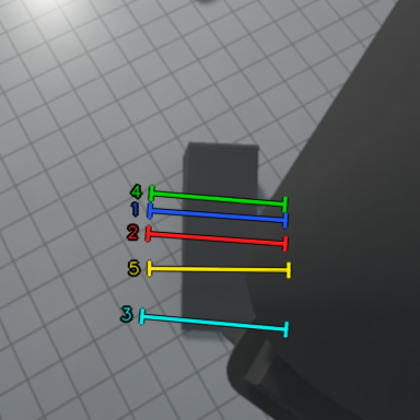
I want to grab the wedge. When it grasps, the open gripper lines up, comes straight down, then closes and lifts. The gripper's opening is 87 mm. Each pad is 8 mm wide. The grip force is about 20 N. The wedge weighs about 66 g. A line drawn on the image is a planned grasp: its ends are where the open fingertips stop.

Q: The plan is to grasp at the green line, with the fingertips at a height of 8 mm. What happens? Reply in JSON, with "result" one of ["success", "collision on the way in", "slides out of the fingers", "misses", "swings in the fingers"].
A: {"result": "success"}
